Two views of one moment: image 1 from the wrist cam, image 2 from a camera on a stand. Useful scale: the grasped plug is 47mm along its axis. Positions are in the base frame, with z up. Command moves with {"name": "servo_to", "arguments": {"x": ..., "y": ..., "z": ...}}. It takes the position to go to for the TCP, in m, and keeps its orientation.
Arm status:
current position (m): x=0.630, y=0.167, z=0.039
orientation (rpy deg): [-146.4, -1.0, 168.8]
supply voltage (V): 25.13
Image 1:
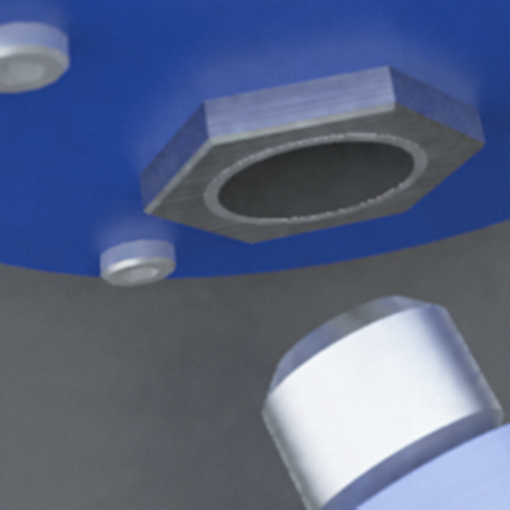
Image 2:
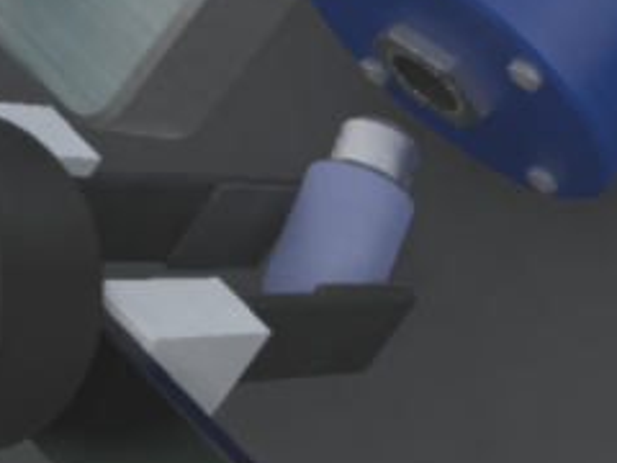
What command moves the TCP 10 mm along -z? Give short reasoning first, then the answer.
Now at x=0.630, y=0.167, z=0.039
Move by x=0.000, y=0.000, z=-0.010
x: 0.630 + 0.000 = 0.630
y: 0.167 + 0.000 = 0.167
z: 0.039 - 0.010 = 0.029
So: {"name": "servo_to", "arguments": {"x": 0.630, "y": 0.167, "z": 0.029}}
